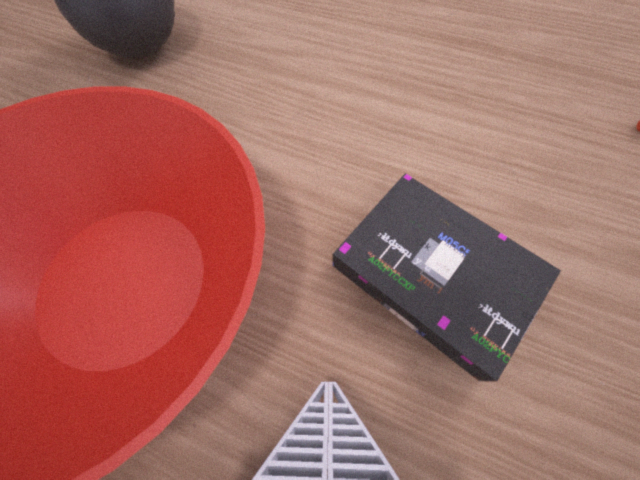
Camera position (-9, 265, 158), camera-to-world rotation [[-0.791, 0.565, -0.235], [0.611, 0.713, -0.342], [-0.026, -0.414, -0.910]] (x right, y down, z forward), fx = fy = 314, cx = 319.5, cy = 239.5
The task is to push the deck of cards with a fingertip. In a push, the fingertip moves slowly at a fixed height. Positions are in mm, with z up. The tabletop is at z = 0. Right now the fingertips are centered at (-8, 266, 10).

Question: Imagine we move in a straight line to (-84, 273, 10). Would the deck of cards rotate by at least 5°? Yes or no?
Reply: Yes

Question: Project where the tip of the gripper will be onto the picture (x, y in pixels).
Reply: (462, 290)

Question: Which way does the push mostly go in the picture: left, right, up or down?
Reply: right

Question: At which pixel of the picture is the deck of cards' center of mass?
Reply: (438, 268)

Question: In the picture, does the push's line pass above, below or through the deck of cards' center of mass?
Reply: Below it
